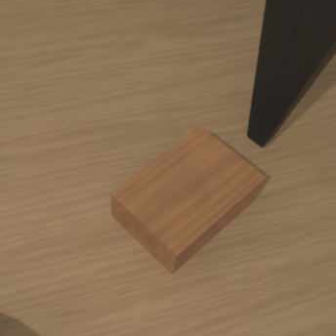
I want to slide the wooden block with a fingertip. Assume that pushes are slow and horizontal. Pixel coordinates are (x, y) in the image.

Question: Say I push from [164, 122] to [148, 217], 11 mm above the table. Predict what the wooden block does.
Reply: It slides, and turns counterclockwise by about 25° (seen from above).
